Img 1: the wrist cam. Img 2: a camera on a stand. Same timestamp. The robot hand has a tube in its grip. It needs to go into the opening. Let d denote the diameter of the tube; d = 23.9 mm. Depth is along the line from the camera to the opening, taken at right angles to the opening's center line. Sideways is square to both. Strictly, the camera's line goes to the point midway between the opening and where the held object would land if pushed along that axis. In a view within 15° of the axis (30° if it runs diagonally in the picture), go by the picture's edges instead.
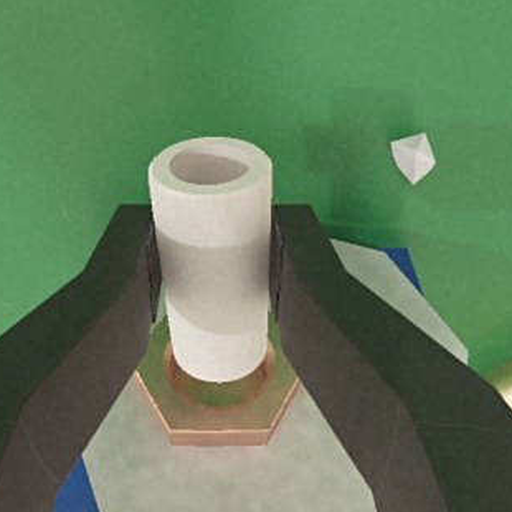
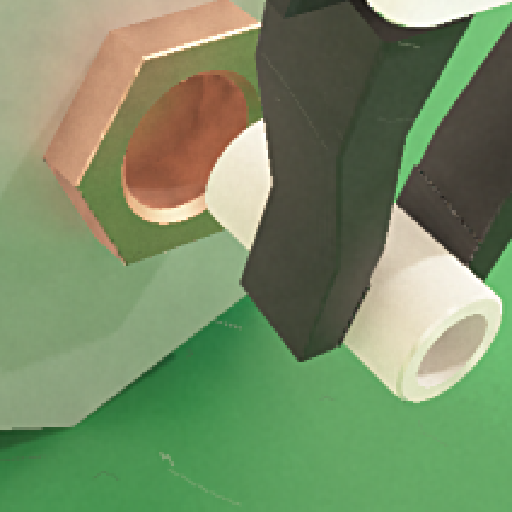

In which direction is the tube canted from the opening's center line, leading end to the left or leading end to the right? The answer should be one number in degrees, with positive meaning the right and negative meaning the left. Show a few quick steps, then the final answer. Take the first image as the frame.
Leading end at (219, 344)
50 mm back along its center line: (210, 178)
If it were straight, that would be at (219, 197)
The difference has a component of 8.4 px to the left
At about 5.24 px/mm, that's 8.4 / 5.24 = 1.6 mm
Its back end leans asin(1.6 / 50) = 2° that way, so its leading end points to the right
Answer: 2
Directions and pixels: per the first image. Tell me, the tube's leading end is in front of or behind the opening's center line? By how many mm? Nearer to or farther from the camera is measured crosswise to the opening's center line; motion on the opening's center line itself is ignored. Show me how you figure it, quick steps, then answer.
The first image: leading end at (219, 344), opening at (219, 360)
The second image: leading end at (257, 167), opening at (193, 148)
Let g be the gap along the axis, d the offset away from the first image's camera, and s the offset to the right in the first image
s ≈ 0.2 mm
In the first image it looks 4.0 mm out along the axis: 0.51 g + 0.86 d = 4.0
In the second image it looks 11.4 mm out along the axis: 0.76 g + 0.46 d - 0.46 s = 11.4
Solving: g = 19.2 mm, d = -6.7 mm
Answer: in front, 6.7 mm
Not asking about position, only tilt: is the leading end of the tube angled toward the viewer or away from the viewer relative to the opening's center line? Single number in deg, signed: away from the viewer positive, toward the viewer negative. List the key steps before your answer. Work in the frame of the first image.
If it were straight, the tube would be seen about 33° from end-on
It's seen about 40° from end-on
Its back end leans 40 - 33 = 7° away from the viewer, so its leading end points toward the viewer
Answer: -7
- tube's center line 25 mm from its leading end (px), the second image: (344, 250)
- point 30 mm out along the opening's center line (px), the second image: (290, 227)
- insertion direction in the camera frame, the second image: [-0.61, -0.55, 0.57]
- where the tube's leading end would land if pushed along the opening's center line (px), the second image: (195, 117)
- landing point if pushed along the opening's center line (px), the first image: (220, 380)
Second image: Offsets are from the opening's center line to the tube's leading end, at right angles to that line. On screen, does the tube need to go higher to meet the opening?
No
